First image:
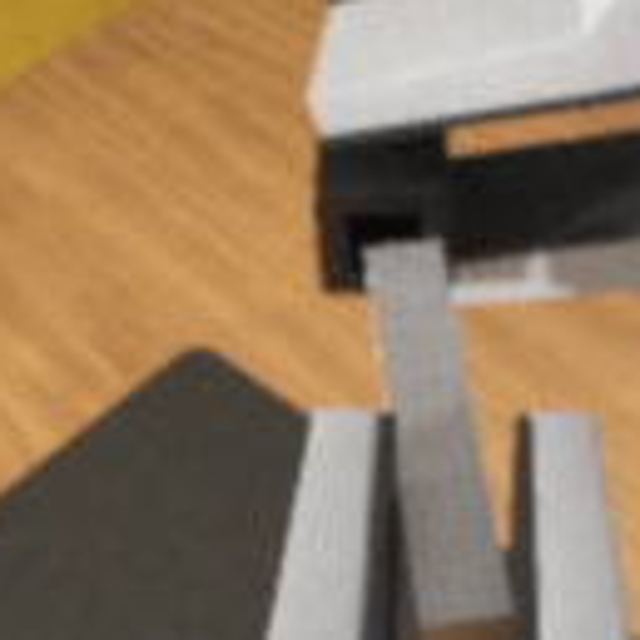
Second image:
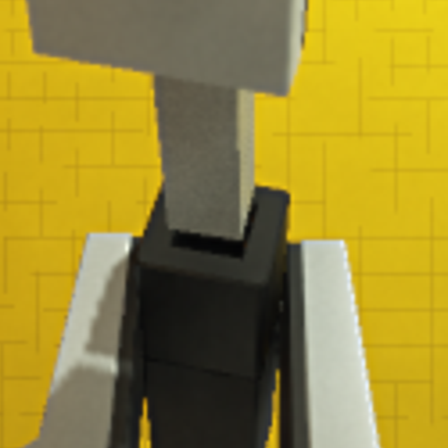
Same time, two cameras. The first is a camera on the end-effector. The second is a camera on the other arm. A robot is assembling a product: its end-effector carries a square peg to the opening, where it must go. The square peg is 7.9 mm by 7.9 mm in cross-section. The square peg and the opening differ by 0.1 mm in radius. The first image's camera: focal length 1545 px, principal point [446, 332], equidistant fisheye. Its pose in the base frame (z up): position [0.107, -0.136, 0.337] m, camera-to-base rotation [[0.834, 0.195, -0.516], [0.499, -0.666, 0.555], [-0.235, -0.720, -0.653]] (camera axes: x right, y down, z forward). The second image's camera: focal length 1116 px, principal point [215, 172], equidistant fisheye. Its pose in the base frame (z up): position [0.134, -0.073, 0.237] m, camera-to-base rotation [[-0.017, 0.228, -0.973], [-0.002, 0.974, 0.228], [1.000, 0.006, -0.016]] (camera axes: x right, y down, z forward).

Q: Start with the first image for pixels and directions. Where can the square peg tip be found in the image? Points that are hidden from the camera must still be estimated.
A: [404, 273]

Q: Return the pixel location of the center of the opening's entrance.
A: [384, 244]

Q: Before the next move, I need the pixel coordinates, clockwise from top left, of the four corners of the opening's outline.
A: [345, 215], [420, 213], [422, 271], [349, 274]

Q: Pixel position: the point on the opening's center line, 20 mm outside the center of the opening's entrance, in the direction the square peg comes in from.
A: [383, 367]

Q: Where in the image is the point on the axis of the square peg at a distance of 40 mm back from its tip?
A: [452, 559]

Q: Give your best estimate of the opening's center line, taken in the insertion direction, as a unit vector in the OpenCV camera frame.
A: [-0.02, -0.66, 0.75]

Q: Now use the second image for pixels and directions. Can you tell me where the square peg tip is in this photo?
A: [212, 205]

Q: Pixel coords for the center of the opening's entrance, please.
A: [213, 224]

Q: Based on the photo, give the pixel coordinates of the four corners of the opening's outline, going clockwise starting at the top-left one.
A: [187, 192], [256, 204], [241, 257], [169, 244]

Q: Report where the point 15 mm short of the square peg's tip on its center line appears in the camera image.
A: [207, 112]

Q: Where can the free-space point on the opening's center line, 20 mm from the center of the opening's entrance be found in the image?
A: [213, 91]

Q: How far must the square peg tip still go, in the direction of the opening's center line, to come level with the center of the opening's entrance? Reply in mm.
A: 5.7 mm

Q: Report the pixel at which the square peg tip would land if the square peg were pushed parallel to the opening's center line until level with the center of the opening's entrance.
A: [212, 239]

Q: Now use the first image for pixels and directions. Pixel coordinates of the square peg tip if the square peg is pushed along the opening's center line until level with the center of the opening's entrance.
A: [404, 240]

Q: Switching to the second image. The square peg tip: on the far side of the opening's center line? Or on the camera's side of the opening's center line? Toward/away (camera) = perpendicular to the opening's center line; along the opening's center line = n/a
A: Camera's side

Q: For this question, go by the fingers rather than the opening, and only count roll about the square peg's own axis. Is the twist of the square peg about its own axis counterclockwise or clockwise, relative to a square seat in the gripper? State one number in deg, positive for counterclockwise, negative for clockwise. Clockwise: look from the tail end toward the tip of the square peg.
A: 3

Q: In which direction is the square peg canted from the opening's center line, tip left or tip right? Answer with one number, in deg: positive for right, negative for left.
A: 2

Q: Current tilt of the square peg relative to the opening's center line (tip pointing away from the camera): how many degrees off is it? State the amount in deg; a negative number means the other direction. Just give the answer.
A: 6

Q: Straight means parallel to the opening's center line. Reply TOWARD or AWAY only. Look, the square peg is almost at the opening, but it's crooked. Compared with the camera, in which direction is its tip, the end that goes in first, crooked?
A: AWAY
